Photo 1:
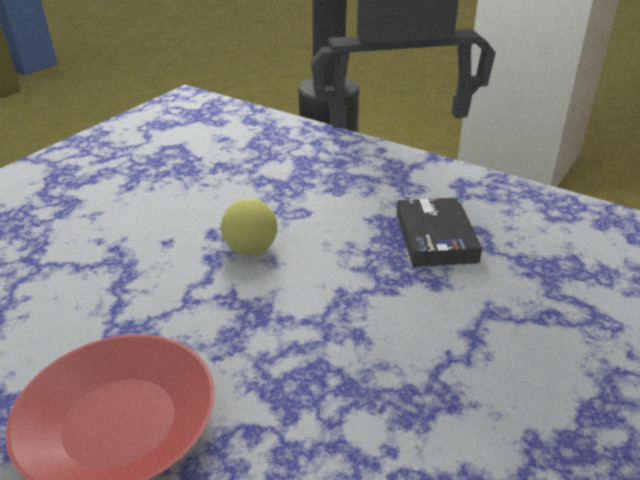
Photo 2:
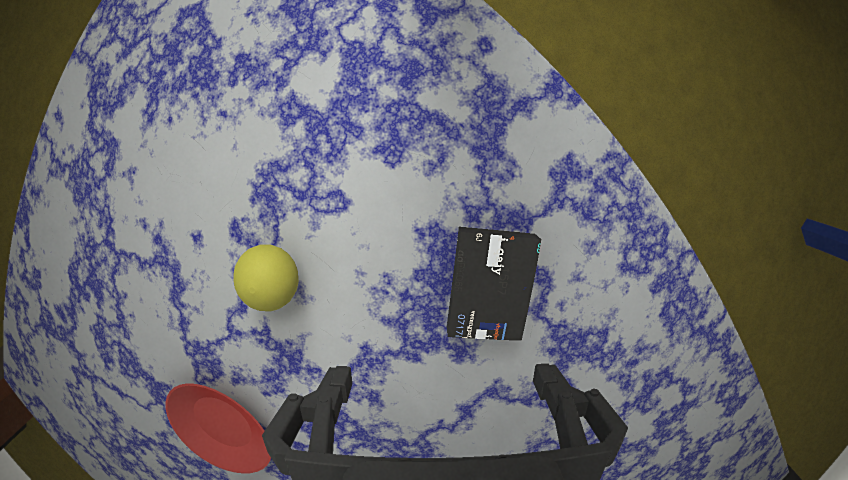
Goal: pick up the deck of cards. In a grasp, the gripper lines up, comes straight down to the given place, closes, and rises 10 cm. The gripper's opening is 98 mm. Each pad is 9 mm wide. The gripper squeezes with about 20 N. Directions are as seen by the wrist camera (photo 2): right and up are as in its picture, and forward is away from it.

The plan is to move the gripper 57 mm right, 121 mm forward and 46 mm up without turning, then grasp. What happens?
It's held firmly, and lifts cleanly.
